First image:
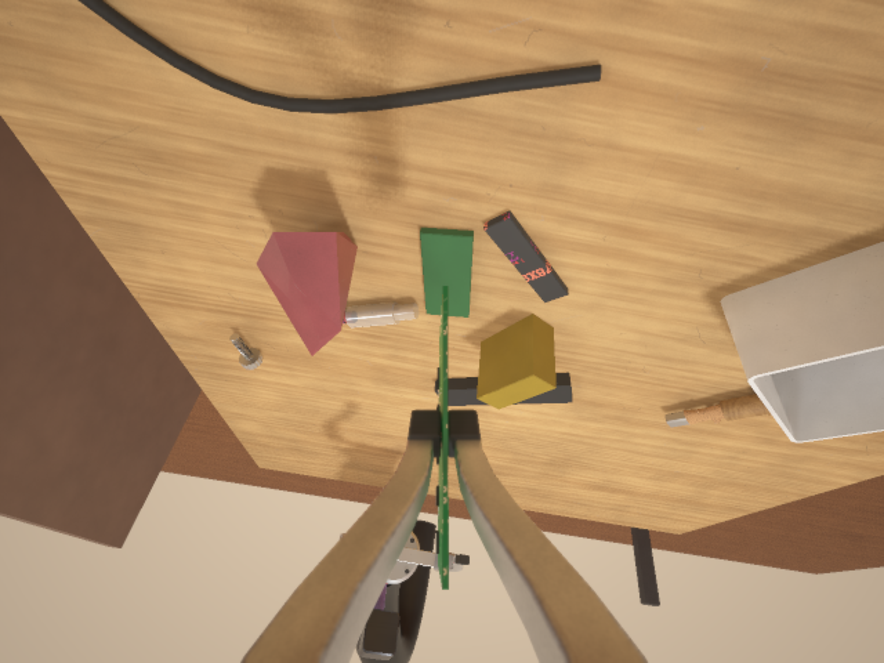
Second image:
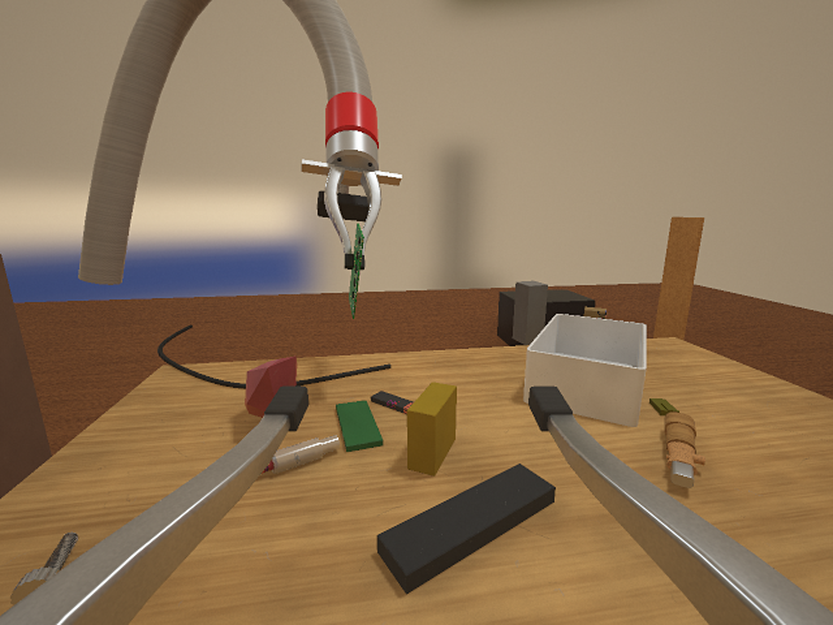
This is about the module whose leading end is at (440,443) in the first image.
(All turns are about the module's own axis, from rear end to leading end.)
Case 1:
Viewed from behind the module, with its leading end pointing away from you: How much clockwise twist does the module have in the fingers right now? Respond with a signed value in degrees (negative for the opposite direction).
0
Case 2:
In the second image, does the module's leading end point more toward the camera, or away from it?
toward
